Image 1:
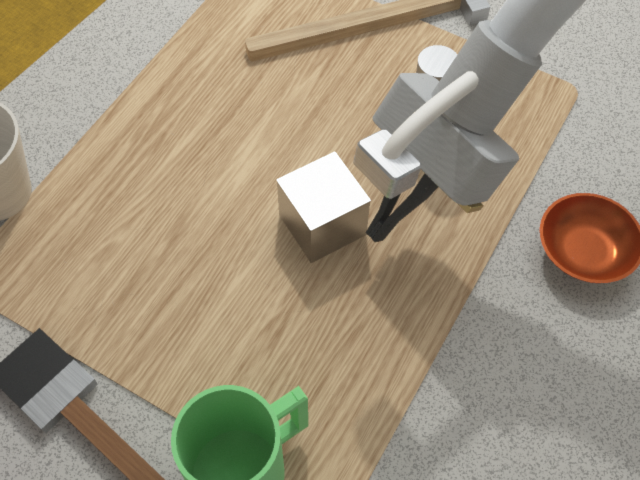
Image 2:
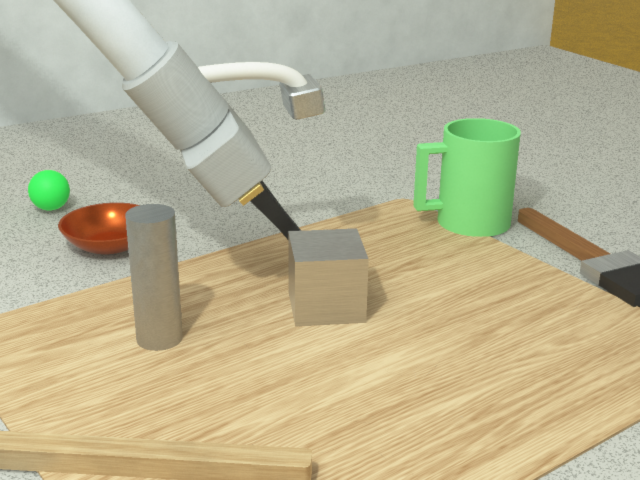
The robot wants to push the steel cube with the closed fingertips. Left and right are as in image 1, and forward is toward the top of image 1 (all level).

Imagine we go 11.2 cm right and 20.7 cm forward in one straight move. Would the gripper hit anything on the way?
Yes.
